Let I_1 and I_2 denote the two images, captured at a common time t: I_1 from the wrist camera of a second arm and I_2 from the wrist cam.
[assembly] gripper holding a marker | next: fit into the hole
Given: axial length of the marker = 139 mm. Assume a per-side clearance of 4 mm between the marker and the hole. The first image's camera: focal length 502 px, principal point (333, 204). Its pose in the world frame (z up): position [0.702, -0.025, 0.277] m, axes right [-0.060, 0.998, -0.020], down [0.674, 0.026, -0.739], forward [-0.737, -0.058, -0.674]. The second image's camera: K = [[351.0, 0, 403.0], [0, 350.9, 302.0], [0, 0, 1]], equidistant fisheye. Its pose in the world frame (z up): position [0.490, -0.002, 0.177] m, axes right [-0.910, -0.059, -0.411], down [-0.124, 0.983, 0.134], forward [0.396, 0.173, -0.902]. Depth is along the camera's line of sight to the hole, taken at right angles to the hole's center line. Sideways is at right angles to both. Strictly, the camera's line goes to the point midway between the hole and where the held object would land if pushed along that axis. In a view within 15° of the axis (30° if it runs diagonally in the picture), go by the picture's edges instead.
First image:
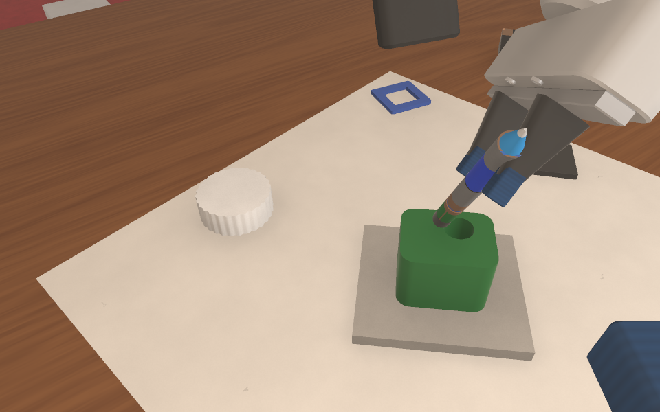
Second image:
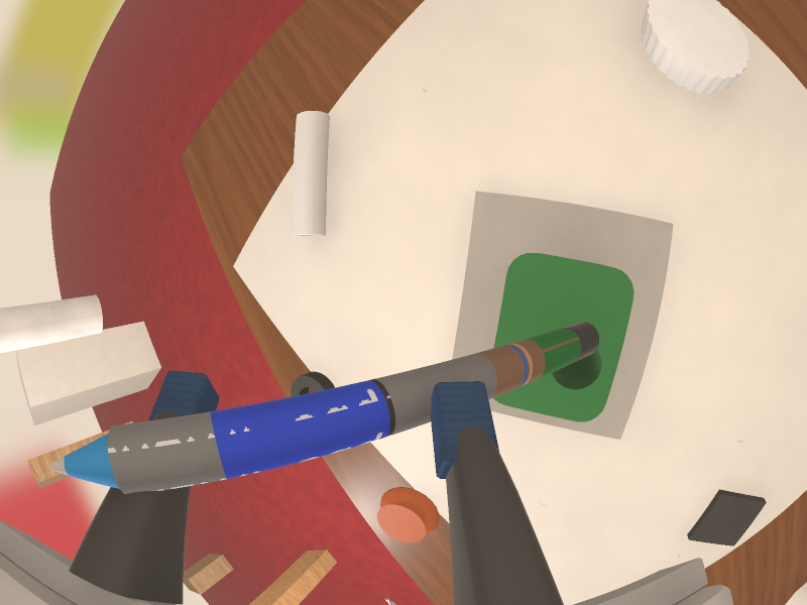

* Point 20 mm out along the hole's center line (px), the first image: (463, 204)
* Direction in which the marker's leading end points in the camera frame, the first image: [-0.01, 0.26, 0.97]
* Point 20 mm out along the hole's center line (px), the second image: (579, 384)
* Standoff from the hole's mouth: 6.4 mm
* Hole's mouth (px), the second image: (576, 364)
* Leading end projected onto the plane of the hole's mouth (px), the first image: (440, 226)

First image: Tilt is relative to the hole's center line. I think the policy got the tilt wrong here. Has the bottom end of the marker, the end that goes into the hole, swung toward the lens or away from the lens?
away

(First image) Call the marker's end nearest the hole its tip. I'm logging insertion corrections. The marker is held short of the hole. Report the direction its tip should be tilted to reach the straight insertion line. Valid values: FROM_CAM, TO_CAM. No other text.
TO_CAM
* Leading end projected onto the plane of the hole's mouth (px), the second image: (584, 333)
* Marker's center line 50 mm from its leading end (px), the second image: (484, 375)
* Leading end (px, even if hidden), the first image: (441, 219)
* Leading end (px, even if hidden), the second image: (586, 338)
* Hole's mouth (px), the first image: (458, 228)

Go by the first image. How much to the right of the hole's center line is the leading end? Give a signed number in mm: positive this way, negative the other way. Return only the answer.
-11.4

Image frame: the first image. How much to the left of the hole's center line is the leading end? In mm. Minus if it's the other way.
11.4
